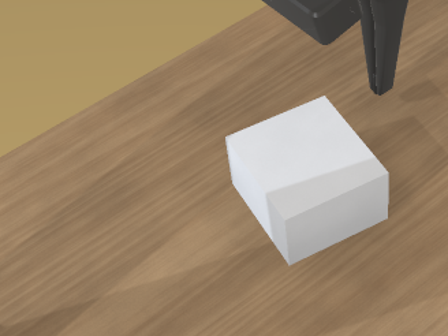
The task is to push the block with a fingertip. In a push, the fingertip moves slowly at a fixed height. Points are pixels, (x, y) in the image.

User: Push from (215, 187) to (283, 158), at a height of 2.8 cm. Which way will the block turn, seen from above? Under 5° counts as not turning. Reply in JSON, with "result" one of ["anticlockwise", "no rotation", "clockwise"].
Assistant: {"result": "clockwise"}
